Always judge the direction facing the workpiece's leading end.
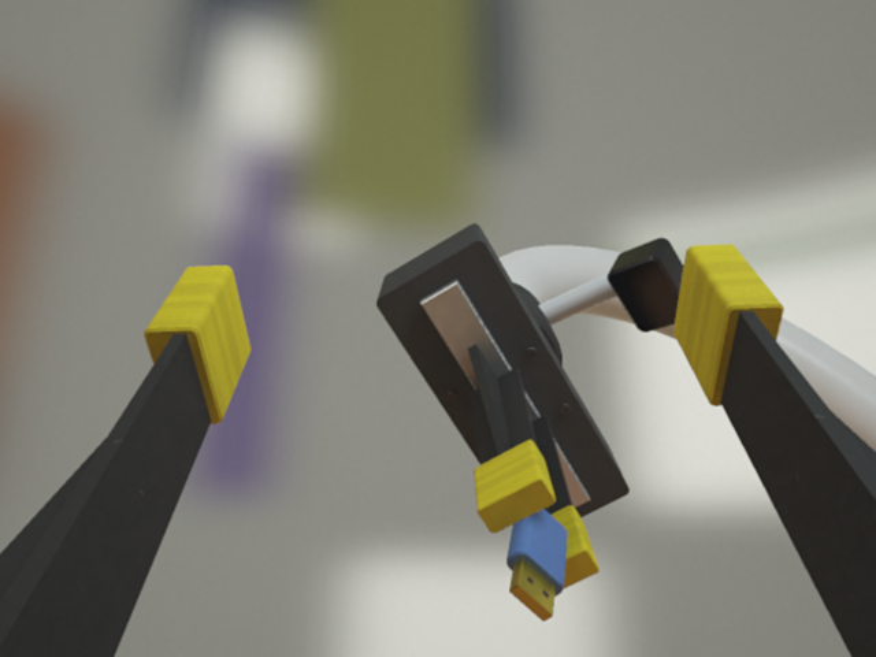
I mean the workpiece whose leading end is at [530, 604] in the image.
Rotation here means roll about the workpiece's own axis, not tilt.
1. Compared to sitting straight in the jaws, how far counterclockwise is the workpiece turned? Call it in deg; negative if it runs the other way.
16
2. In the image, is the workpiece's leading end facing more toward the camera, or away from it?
Toward
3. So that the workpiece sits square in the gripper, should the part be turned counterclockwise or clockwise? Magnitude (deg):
Clockwise, 16 degrees
